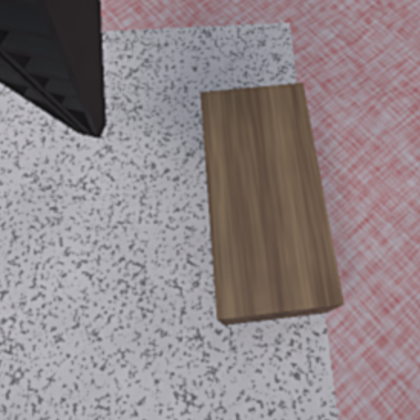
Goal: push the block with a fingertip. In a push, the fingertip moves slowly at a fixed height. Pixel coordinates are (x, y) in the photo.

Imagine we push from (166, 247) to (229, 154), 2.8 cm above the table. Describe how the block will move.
It slides, and turns clockwise by about 20° (seen from above).
